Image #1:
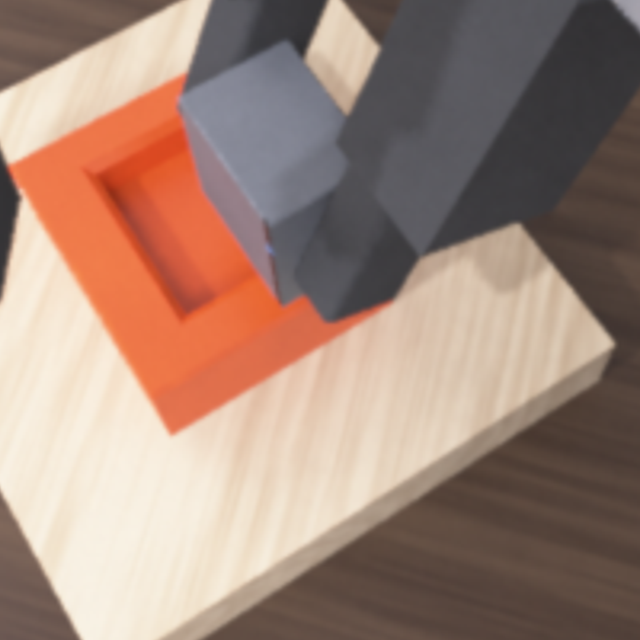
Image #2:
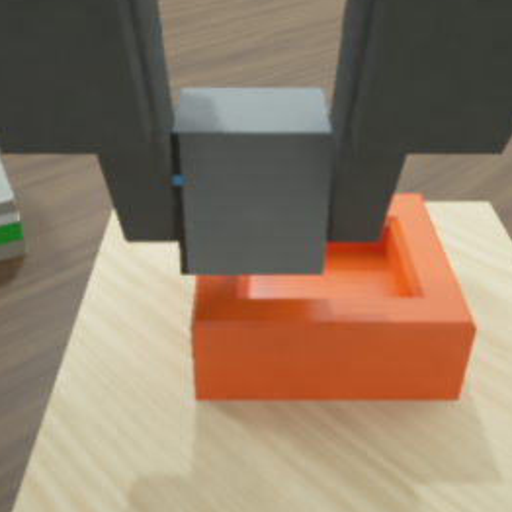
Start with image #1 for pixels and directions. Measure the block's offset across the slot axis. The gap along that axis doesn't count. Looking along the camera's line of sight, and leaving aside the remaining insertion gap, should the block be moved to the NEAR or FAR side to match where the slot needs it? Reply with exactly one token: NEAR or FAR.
FAR

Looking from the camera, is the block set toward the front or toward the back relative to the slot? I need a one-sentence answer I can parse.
It is set toward the front.

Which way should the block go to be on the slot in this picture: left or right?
left

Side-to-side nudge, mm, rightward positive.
-14.4 mm

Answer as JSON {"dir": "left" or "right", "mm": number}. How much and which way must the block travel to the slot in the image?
{"dir": "left", "mm": 14.4}
